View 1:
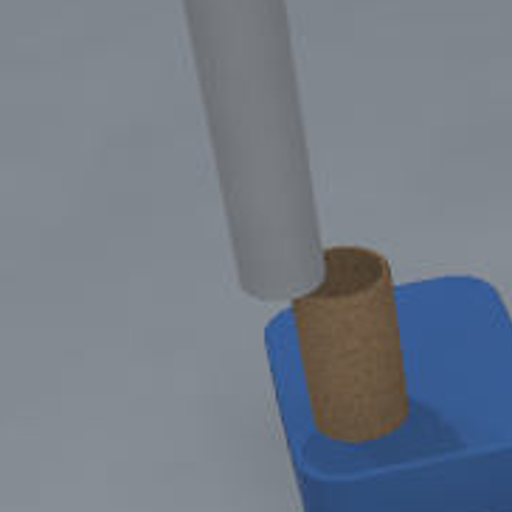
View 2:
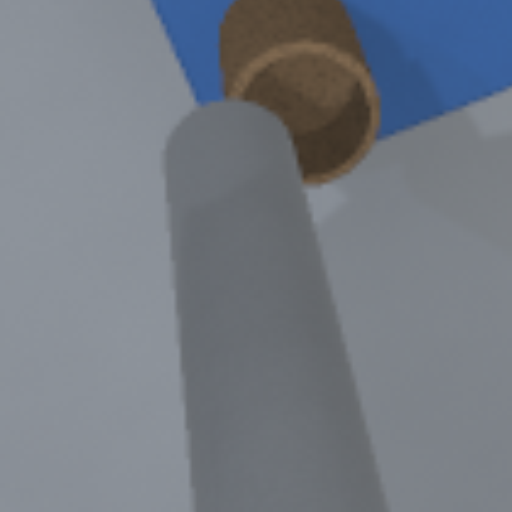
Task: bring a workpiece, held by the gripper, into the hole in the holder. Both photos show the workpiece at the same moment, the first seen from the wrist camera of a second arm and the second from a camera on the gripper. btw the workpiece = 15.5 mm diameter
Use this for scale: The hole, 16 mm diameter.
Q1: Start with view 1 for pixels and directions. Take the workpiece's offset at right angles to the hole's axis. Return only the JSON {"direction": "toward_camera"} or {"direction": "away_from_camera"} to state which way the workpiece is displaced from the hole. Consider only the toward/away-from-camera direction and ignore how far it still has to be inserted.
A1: {"direction": "toward_camera"}

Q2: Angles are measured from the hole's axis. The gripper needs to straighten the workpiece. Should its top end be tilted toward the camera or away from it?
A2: away

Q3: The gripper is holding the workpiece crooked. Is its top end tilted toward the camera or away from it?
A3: toward

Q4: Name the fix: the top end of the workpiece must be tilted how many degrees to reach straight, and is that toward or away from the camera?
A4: 4 degrees away from the camera

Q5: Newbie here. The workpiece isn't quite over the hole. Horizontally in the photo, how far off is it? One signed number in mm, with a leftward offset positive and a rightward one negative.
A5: +10.0 mm

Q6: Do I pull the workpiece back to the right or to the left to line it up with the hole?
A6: right

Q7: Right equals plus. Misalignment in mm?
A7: -10.0 mm
